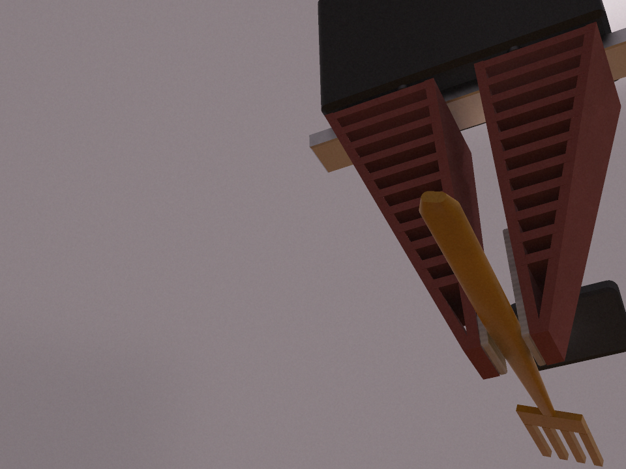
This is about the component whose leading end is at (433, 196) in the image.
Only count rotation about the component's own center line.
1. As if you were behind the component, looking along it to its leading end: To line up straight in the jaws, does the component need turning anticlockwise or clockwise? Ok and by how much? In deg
21° clockwise
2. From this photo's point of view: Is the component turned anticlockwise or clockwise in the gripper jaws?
clockwise
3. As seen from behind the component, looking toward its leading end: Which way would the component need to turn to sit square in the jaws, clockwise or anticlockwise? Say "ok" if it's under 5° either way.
clockwise
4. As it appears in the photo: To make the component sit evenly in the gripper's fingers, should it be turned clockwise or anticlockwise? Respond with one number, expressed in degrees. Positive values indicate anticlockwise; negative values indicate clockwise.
+21
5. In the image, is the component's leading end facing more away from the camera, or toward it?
toward
